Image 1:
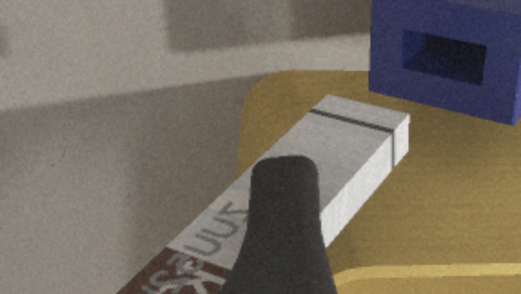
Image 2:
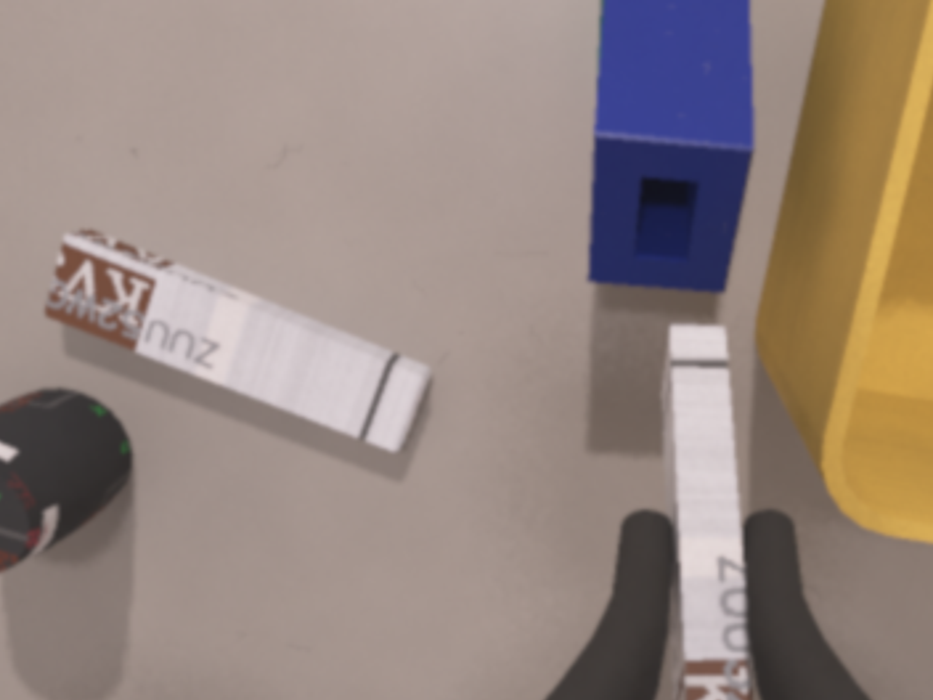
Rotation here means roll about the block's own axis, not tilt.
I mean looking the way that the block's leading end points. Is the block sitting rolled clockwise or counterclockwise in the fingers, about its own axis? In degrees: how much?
clockwise, 6°

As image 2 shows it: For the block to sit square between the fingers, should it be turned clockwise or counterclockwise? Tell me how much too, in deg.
counterclockwise, 6°

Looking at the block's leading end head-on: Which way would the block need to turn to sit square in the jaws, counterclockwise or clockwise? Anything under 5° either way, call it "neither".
clockwise
